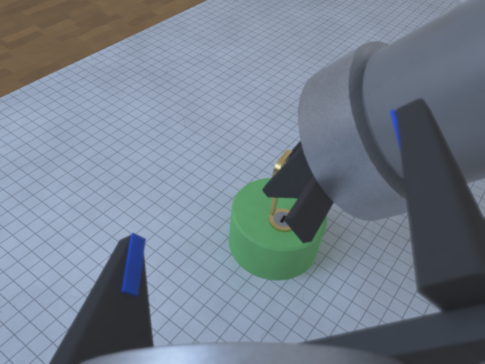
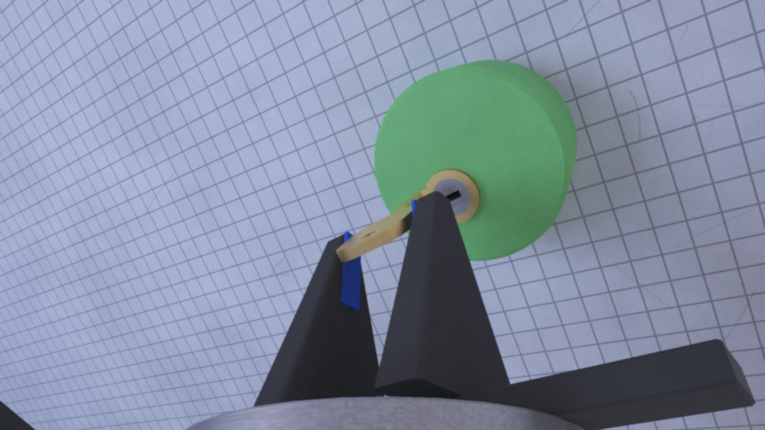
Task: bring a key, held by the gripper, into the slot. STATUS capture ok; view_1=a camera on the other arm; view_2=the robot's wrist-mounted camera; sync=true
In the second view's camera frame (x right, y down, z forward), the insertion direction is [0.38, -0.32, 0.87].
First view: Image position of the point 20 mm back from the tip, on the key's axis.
(277, 192)

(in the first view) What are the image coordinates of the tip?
(272, 214)

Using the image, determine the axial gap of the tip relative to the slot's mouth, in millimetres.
5

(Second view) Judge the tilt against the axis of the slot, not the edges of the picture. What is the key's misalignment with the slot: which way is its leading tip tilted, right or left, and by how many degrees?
Left, 2 degrees

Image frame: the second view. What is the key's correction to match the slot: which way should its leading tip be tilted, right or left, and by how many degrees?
Right, 2 degrees

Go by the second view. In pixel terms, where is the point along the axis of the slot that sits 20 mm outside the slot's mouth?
(432, 217)

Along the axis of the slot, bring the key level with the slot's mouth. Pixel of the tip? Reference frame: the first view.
(271, 220)

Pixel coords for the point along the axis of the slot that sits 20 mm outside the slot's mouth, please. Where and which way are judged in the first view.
(287, 197)

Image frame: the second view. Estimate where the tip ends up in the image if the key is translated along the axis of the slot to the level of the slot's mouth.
(429, 186)

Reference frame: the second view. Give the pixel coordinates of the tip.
(424, 191)

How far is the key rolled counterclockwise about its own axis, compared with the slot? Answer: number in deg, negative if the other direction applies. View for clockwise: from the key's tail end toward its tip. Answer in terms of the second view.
-2

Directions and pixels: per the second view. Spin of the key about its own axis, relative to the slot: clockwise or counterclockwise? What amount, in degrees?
2° clockwise

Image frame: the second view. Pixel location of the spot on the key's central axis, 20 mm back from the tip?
(403, 210)

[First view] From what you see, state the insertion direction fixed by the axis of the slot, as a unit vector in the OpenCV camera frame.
[-0.08, 0.70, 0.71]

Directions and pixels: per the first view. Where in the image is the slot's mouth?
(283, 219)

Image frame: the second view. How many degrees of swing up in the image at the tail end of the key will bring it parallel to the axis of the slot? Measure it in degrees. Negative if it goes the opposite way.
-1

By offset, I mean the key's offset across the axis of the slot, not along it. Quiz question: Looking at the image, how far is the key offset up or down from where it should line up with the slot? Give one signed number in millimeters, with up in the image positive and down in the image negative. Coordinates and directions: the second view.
+3 mm

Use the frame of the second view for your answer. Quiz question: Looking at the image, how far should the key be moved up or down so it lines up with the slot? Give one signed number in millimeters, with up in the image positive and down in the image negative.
-3 mm

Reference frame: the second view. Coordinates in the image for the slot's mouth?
(451, 197)

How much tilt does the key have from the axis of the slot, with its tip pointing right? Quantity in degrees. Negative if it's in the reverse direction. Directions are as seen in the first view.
-1
